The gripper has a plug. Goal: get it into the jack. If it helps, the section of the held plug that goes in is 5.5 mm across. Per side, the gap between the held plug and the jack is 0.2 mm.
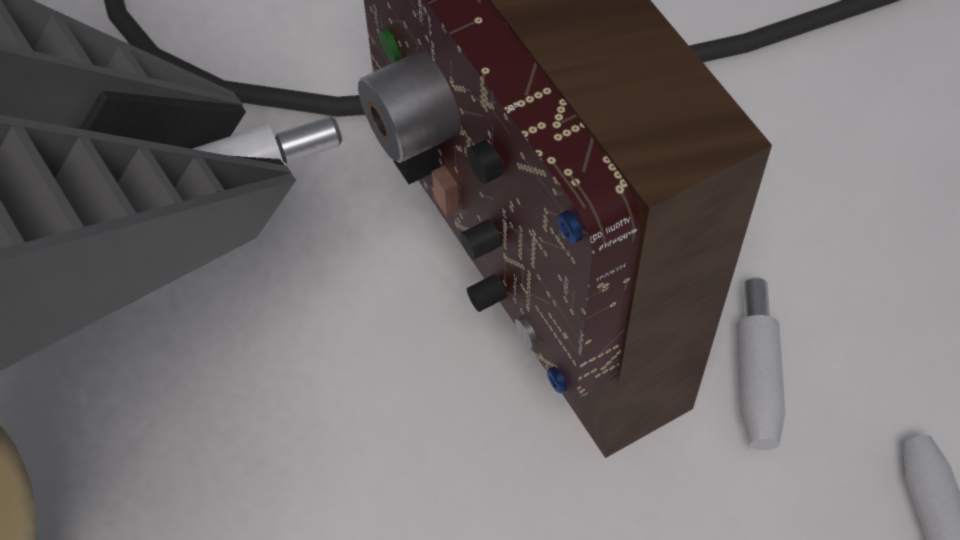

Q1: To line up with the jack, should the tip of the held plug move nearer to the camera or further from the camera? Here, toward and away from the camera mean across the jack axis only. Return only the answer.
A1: further
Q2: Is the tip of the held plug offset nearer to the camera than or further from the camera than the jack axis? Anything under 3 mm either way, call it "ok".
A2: ok
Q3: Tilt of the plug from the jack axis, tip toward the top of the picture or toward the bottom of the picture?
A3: down
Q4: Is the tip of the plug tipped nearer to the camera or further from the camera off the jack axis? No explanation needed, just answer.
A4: nearer
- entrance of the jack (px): [378, 121]
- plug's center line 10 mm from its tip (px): [283, 148]
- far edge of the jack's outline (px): [375, 122]
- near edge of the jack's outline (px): [381, 119]
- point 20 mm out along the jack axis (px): [275, 169]
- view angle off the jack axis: 77.2 degrees
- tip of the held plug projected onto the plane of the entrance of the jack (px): [377, 111]
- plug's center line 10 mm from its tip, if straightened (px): [286, 154]
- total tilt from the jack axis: 8.6 degrees
